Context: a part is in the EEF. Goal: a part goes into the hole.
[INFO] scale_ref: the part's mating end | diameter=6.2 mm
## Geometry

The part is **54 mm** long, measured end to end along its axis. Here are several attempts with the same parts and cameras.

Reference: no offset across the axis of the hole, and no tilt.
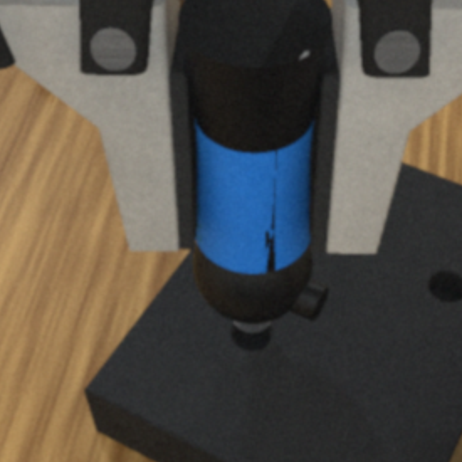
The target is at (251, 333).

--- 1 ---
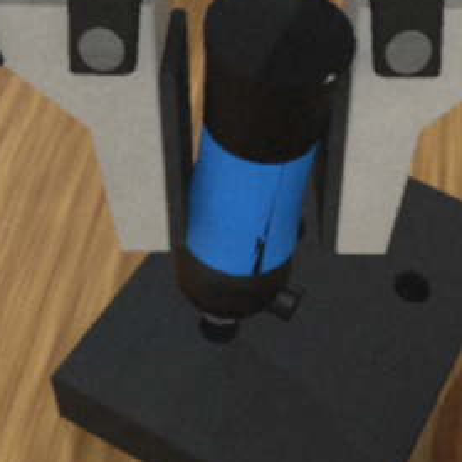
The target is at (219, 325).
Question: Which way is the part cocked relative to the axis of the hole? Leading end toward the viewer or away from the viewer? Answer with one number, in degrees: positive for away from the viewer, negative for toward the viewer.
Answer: 1

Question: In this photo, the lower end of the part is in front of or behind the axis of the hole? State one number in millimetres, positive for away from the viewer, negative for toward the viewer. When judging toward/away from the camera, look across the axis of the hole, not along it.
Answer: 0

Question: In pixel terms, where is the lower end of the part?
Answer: (221, 308)

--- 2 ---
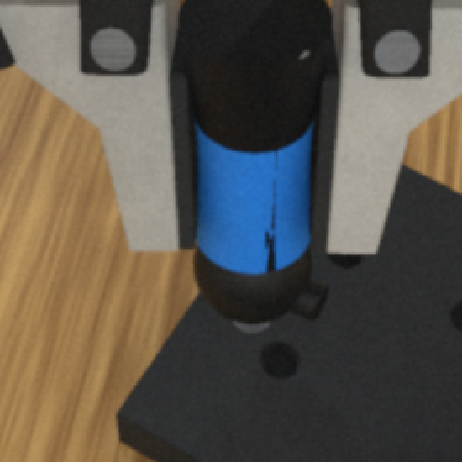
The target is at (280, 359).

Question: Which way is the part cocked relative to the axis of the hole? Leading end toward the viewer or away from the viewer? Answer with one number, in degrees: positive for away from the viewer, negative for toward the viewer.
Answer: -7

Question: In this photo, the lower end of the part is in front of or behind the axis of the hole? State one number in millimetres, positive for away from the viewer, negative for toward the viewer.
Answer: 2

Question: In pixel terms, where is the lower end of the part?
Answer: (252, 317)

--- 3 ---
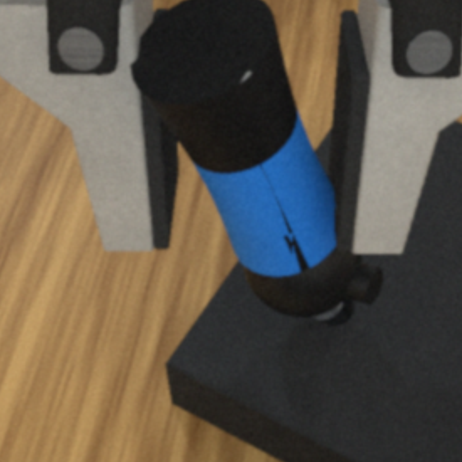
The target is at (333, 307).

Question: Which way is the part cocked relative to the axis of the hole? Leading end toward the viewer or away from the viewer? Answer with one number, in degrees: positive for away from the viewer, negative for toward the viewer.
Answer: 5

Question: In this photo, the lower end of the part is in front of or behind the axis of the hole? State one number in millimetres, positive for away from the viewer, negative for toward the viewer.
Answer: 0

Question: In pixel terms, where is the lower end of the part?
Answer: (323, 303)

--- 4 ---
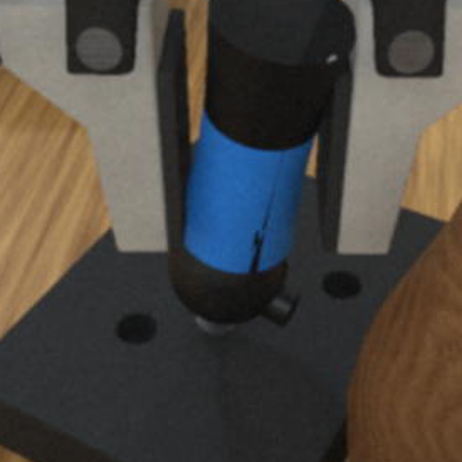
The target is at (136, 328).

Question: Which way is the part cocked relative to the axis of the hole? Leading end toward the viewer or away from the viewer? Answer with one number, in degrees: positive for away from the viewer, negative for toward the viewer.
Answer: 7

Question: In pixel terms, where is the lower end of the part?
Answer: (215, 319)

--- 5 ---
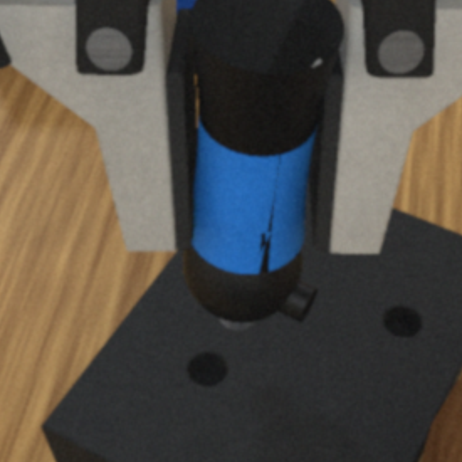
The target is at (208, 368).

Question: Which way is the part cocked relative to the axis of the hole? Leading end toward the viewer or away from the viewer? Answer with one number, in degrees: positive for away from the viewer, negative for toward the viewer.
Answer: 1

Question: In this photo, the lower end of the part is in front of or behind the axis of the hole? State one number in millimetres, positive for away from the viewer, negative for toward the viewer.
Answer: 4

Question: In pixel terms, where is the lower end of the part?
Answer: (237, 314)

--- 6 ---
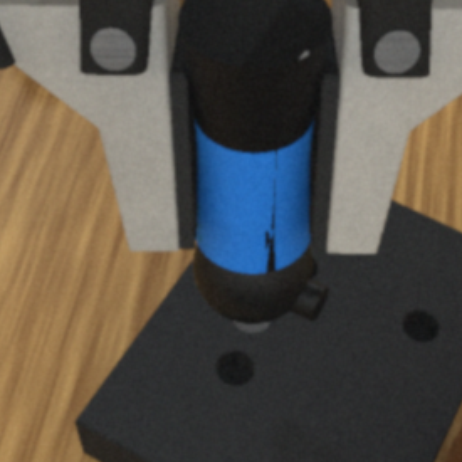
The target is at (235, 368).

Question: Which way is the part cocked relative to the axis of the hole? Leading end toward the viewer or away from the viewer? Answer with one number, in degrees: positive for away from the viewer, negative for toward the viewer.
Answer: -4

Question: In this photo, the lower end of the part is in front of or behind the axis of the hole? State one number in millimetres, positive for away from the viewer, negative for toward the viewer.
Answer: 2

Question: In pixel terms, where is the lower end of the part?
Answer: (252, 317)
